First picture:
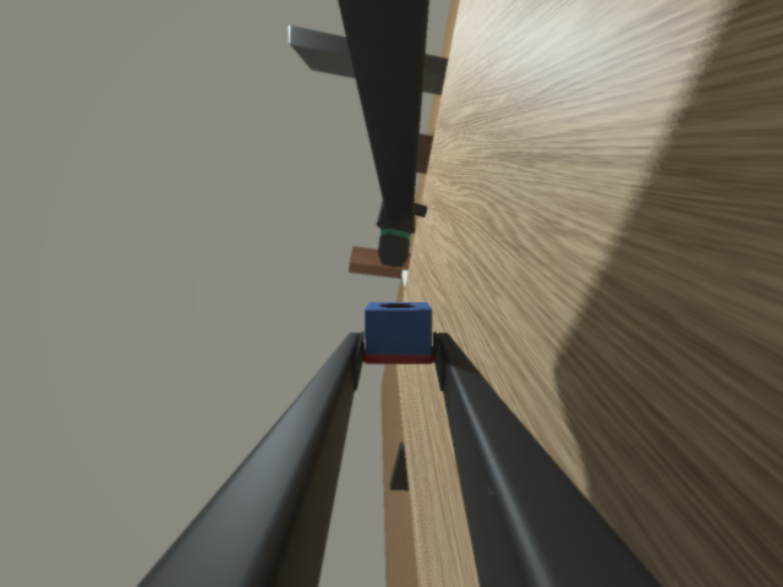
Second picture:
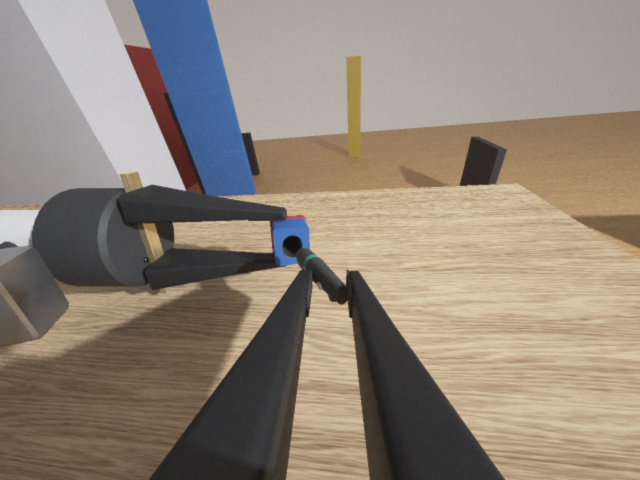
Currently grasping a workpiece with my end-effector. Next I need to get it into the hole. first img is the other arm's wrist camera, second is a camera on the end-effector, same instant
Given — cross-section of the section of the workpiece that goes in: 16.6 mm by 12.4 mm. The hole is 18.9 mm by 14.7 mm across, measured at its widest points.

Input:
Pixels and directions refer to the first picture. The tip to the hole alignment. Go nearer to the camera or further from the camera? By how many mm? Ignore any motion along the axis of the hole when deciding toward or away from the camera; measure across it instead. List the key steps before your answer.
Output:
The first picture: tip at (392, 264), hole at (398, 305)
The second picture: tip at (301, 255), hole at (292, 246)
Let g be the gap along the axis, d the offset away from the first picture's camera, and s the offset to the right in the first picture
s ≈ -3.3 mm
In the first picture it looks 21.7 mm out along the axis: 0.99 g + 0.15 d = 21.7
In the second picture it looks 4.8 mm across the axis (right is positive): 0.98 d - 0.19 s = 4.8
Solving: g = 21.3 mm, d = 4.3 mm
So: 4.3 mm nearer
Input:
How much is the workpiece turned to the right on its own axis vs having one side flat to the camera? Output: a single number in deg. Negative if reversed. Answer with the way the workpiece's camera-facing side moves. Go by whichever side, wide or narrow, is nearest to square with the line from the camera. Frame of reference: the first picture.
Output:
15
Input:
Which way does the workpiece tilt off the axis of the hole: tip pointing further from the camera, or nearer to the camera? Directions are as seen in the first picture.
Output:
Nearer
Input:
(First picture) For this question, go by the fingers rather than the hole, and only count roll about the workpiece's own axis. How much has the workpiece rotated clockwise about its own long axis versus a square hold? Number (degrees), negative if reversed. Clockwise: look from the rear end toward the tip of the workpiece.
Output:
-14
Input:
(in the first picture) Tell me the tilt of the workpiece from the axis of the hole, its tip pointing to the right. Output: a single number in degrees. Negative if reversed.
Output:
-6
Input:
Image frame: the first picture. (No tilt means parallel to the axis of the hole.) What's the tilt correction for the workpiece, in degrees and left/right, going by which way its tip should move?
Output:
6° right
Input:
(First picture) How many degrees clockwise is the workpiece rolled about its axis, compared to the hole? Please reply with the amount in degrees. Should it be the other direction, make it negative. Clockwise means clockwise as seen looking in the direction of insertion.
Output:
-17
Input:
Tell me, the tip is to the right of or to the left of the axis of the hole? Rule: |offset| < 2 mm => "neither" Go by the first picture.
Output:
Left
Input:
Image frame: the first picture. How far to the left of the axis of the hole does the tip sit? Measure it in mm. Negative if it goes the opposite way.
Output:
3.3
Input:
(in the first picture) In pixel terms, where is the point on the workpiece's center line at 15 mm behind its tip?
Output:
(394, 237)
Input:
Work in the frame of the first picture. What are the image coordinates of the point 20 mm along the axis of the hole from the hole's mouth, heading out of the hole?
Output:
(398, 266)
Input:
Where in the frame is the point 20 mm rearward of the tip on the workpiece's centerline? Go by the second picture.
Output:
(316, 269)
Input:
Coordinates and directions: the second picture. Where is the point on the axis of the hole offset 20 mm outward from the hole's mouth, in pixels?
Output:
(295, 258)
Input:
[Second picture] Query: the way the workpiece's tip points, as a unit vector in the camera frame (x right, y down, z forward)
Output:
[-0.55, -0.44, 0.71]
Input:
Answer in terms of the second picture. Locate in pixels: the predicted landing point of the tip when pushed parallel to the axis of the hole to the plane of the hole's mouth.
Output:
(297, 242)
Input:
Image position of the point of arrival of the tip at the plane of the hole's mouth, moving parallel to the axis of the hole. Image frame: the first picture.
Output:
(392, 304)
